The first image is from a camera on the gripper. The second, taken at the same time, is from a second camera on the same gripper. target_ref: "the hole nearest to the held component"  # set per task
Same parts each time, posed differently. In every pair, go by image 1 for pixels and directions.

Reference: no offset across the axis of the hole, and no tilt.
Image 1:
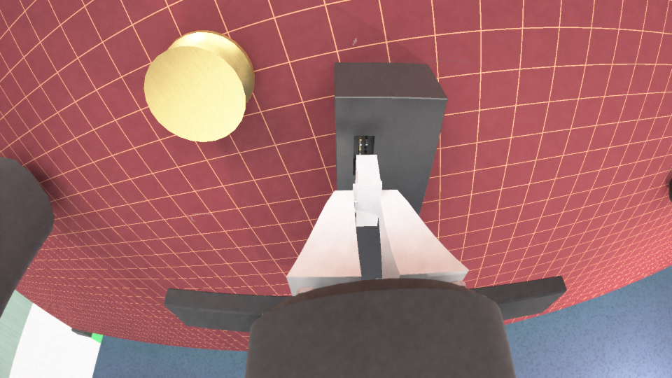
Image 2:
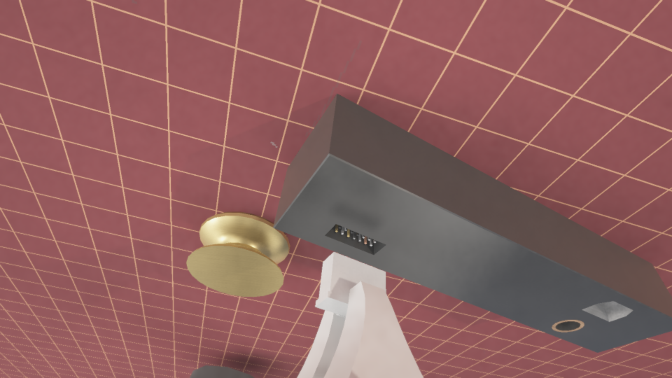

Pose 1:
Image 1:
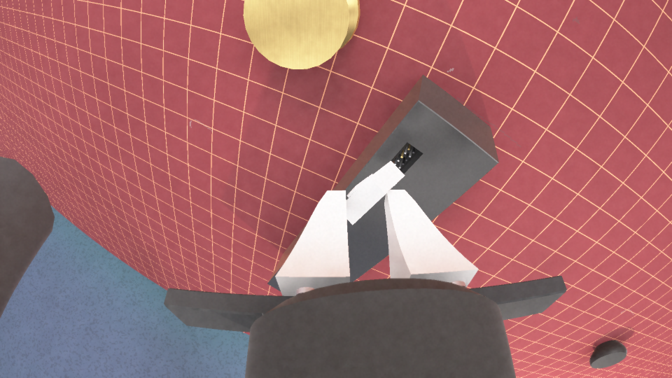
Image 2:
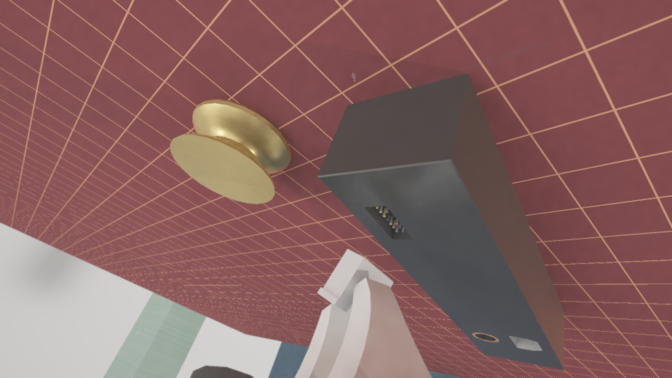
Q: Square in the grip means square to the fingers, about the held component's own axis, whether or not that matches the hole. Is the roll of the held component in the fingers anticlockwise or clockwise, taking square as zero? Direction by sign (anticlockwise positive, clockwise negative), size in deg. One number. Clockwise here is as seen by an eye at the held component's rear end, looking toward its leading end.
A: -35
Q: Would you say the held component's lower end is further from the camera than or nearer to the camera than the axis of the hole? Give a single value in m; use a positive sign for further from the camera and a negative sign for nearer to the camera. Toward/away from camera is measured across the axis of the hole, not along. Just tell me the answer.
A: 0.001
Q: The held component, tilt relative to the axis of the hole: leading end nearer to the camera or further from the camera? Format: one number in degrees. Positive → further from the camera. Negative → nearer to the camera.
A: 5

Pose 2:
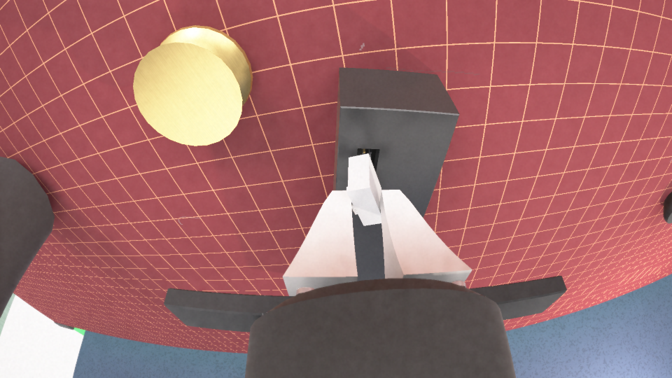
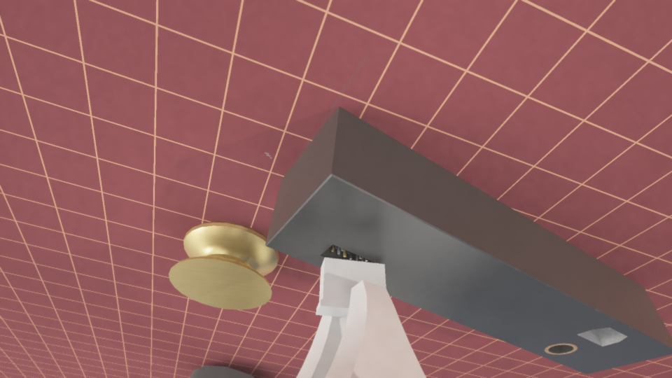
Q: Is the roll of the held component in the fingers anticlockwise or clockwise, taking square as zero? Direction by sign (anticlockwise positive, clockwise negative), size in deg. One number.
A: 18
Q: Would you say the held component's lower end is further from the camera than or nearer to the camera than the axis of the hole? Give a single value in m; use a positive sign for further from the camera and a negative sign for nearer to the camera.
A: 0.000
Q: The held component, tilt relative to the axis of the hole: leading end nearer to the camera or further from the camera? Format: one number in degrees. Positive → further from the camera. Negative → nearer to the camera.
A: -5

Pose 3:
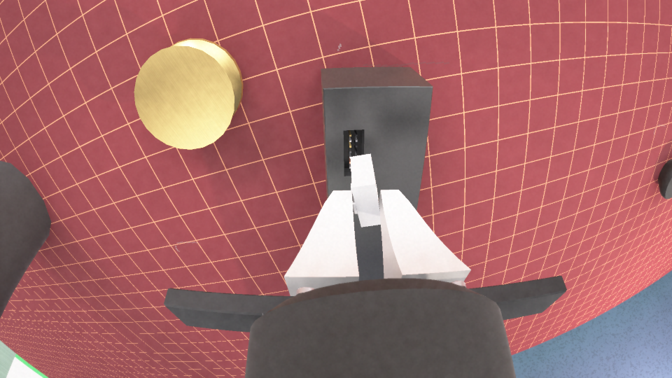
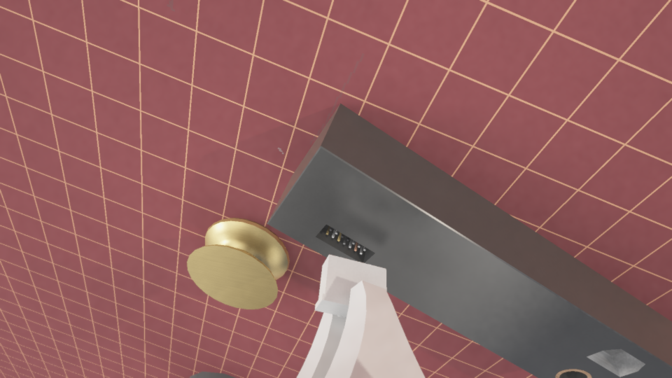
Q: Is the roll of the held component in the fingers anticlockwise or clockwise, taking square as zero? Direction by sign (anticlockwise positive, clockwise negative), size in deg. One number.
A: 11
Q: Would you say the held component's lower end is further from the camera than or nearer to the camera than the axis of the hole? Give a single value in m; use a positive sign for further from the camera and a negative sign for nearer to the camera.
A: 0.005
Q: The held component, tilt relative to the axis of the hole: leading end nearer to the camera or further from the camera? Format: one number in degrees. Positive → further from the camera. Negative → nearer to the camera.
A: -10

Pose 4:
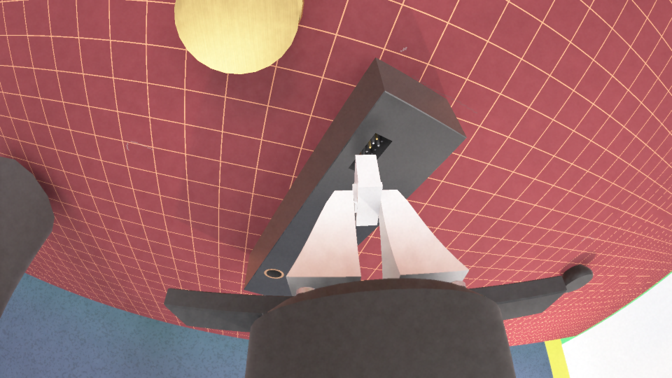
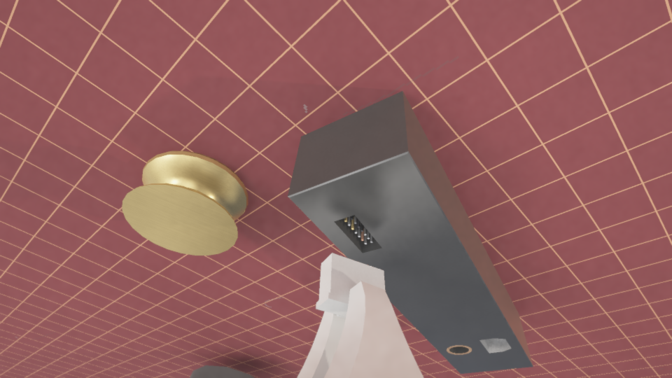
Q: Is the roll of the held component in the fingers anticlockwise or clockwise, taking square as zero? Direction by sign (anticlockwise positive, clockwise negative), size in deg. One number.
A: 0
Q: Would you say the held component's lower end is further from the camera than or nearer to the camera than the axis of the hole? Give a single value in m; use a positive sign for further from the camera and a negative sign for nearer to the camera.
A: -0.001
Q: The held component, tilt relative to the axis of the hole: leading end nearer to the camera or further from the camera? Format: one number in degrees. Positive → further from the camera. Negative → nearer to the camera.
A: -3
